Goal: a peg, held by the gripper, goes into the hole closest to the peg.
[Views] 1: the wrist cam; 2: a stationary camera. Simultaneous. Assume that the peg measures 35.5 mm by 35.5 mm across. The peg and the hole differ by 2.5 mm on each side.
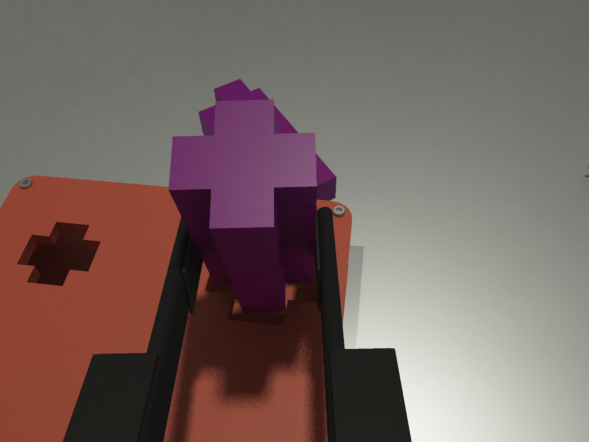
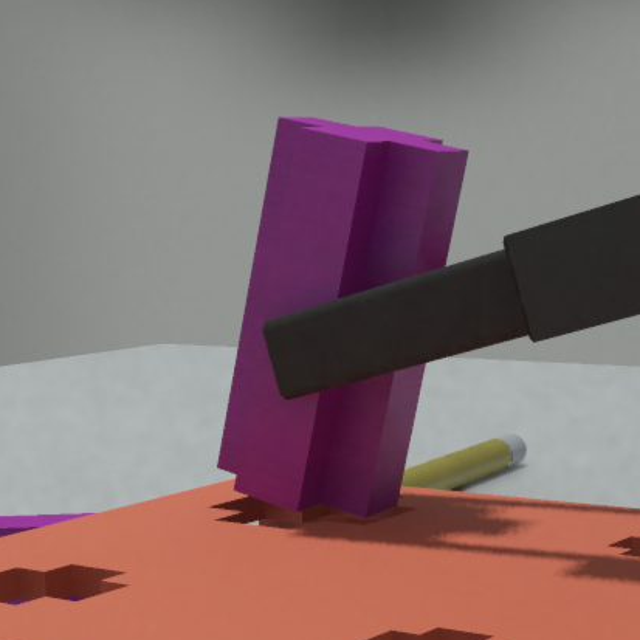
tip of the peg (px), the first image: (264, 264)
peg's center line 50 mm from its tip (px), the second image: (350, 254)
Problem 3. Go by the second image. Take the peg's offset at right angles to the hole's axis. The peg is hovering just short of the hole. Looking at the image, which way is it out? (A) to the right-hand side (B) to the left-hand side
B
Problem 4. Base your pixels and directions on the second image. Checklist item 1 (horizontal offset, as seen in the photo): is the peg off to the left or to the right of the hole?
Left
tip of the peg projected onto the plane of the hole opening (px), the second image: (307, 507)
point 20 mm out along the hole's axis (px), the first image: (260, 241)
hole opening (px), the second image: (311, 507)
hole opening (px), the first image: (264, 273)
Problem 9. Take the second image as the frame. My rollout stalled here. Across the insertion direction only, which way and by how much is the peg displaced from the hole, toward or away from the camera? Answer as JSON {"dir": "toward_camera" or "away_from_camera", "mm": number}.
{"dir": "away_from_camera", "mm": 0.7}
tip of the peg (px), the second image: (306, 486)
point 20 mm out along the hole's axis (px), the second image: (307, 413)
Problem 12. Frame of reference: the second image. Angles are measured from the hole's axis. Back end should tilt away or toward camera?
away
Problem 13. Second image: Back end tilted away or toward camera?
toward
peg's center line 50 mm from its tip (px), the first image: (252, 204)
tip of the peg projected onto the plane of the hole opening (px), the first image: (265, 270)
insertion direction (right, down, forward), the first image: [0.03, 0.61, 0.79]
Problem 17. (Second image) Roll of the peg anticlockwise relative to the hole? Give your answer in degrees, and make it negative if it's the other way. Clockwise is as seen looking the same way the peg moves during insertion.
8
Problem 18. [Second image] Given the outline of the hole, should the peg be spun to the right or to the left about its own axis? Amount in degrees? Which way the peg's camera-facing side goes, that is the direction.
left, 8°
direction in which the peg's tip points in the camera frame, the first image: [0.02, 0.40, 0.92]
